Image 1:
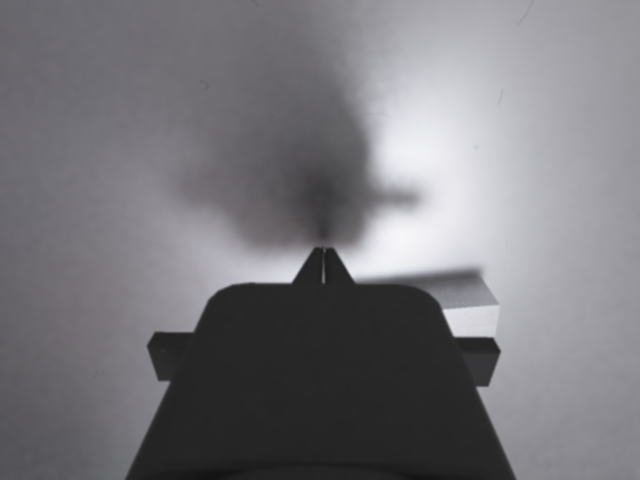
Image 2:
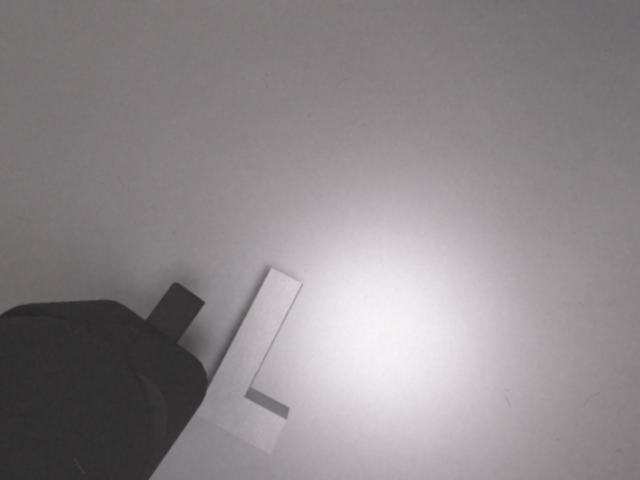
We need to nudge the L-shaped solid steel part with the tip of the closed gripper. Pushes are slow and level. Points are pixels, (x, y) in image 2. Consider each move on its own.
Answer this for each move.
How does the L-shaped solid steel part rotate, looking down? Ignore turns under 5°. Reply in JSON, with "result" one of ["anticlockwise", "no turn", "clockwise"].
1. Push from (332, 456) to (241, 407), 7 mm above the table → {"result": "clockwise"}
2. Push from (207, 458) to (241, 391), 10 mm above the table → {"result": "no turn"}
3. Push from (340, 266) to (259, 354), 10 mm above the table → {"result": "anticlockwise"}
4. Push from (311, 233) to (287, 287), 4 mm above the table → {"result": "no turn"}
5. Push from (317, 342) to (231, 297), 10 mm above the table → {"result": "anticlockwise"}
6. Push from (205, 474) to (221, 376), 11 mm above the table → {"result": "clockwise"}
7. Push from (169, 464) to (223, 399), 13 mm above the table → {"result": "no turn"}
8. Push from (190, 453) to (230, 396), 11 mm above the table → {"result": "no turn"}
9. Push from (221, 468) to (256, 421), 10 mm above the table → {"result": "anticlockwise"}
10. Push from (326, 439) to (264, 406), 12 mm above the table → {"result": "clockwise"}
